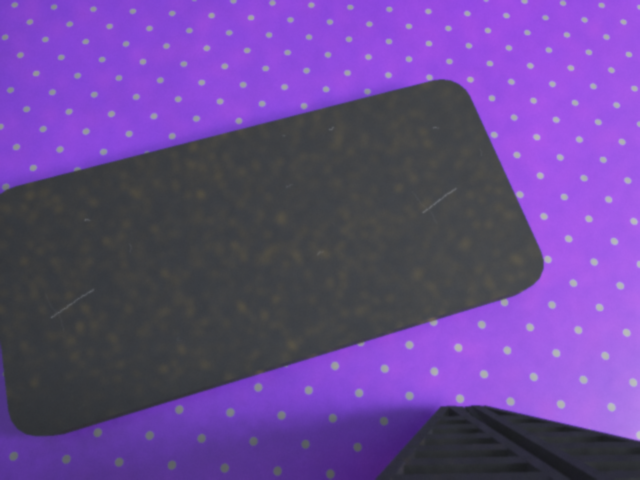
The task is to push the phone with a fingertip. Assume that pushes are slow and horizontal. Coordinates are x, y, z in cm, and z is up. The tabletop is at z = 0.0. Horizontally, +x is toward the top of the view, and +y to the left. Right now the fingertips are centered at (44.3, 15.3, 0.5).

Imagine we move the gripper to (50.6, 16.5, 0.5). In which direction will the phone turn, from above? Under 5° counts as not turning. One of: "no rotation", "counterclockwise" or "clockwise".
counterclockwise

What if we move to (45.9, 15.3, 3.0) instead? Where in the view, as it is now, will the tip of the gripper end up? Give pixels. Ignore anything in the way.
(486, 362)
